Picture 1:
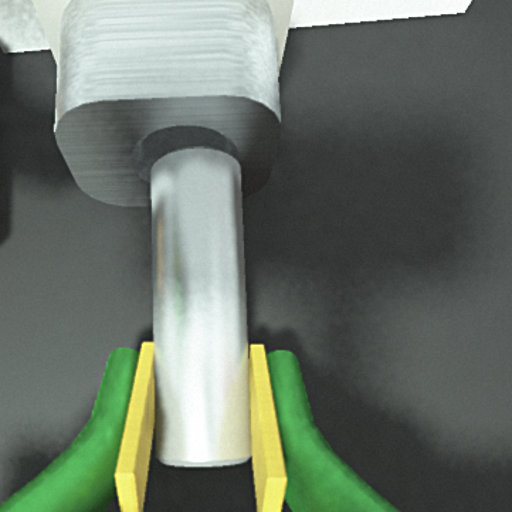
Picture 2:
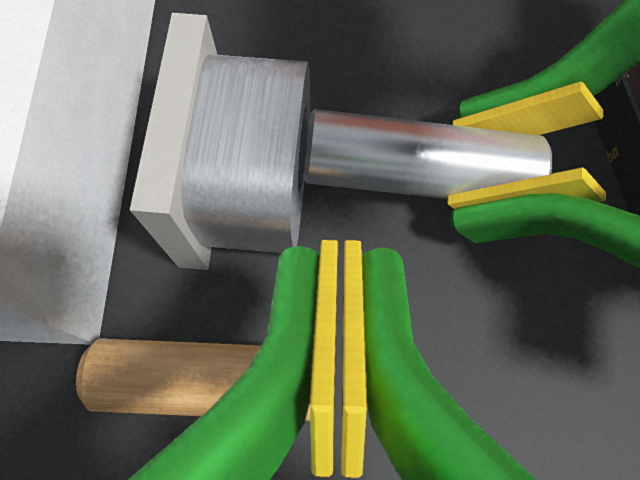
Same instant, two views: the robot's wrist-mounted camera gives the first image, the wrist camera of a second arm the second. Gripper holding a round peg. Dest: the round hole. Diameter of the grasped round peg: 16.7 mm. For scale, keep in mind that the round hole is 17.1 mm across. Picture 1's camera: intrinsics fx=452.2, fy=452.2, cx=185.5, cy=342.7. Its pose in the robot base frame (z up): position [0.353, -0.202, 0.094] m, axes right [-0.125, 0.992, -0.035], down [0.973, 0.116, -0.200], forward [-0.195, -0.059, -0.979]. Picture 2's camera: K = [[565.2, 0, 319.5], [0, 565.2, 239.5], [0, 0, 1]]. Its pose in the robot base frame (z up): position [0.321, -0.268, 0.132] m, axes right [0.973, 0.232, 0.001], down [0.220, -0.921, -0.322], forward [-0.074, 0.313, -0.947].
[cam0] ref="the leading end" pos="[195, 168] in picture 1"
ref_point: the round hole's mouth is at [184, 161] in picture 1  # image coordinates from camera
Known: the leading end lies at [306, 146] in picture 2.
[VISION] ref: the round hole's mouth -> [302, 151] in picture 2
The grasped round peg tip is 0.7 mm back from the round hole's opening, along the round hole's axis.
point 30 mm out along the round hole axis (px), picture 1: [187, 317]

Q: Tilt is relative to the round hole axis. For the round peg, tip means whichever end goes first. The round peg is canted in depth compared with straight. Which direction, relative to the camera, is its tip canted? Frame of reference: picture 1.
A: Toward the camera

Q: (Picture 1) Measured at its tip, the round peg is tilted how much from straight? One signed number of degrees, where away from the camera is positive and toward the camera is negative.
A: -4°

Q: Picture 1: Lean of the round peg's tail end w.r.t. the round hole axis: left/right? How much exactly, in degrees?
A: 0°

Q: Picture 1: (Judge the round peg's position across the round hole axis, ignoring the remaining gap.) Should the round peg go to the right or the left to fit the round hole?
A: It should go to the left.

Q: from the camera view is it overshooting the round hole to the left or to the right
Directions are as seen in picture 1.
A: to the right
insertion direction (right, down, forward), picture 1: [-0.02, -0.98, 0.20]
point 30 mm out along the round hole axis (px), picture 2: [437, 162]
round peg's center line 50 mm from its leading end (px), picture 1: [203, 439]
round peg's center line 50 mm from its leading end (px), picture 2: [522, 170]
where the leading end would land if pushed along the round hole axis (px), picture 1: [195, 164]
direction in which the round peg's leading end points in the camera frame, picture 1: [-0.02, -0.99, 0.13]
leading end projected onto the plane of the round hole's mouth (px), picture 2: [303, 145]

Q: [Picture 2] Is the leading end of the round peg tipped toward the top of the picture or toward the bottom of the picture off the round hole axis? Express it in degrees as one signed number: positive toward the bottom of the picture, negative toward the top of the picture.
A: -2

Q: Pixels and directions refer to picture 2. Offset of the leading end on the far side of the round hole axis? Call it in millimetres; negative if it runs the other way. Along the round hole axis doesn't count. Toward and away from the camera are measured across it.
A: +1.9
